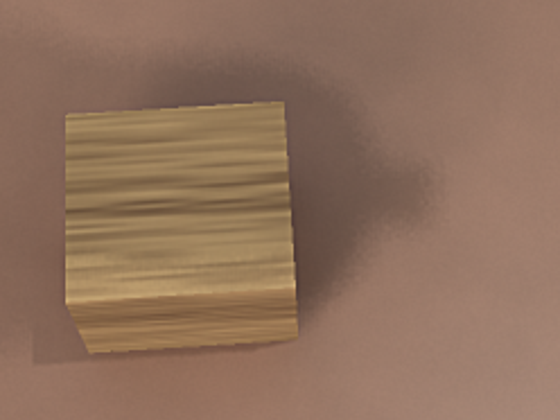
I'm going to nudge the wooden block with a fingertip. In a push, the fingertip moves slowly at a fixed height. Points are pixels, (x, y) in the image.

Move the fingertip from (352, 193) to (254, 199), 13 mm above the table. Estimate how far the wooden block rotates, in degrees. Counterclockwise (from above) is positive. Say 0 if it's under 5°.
10
